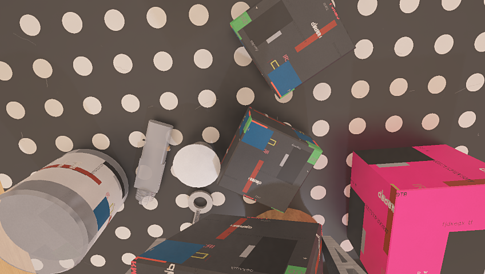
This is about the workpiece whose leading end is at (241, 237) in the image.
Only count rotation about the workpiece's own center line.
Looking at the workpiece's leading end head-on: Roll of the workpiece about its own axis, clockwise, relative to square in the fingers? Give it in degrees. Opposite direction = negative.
21
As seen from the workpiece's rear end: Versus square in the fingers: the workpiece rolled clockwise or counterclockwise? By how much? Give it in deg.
Counterclockwise, 21°
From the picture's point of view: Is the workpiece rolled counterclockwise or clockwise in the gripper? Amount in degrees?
Clockwise, 21°
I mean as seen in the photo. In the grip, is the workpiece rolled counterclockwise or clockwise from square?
Clockwise
